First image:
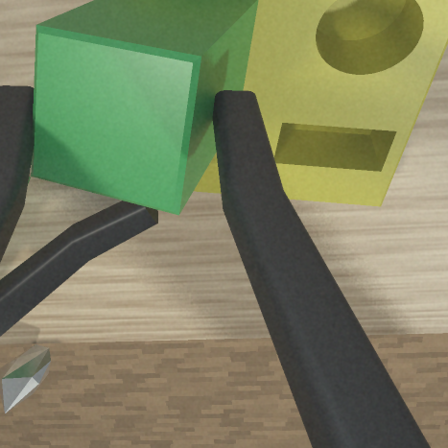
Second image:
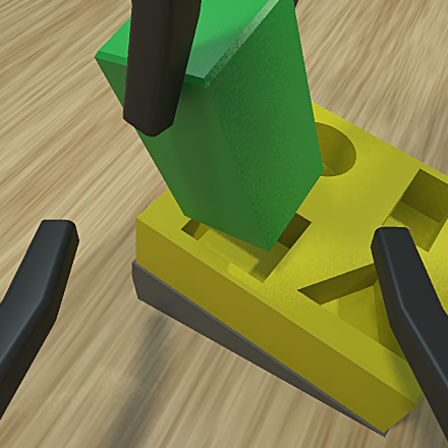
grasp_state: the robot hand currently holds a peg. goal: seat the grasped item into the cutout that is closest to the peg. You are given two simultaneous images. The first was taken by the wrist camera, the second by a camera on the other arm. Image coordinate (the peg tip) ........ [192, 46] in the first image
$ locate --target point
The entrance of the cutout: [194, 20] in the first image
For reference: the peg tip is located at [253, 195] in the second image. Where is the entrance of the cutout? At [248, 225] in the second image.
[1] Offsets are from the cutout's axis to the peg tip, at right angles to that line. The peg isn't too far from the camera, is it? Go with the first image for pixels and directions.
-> No, it isn't.
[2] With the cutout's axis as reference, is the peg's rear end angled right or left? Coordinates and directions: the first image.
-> left
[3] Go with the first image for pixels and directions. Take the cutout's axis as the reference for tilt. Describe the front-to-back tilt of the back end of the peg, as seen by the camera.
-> Leaning toward the camera
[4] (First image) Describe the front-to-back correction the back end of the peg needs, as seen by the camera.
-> Leaning away from the camera
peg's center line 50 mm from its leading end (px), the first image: [136, 96]
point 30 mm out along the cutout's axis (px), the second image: [264, 167]
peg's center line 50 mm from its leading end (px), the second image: [211, 79]
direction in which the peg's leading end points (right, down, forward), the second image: [0.25, 0.52, 0.82]
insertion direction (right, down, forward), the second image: [-0.15, 0.57, 0.81]
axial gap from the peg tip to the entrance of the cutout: 16 mm
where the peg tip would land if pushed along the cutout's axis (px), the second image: [245, 225]
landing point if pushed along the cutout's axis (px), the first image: [192, 18]
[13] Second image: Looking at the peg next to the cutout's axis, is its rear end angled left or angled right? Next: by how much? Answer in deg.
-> left, 22.0°
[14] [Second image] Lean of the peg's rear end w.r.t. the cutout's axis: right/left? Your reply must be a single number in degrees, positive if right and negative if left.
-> -22.0
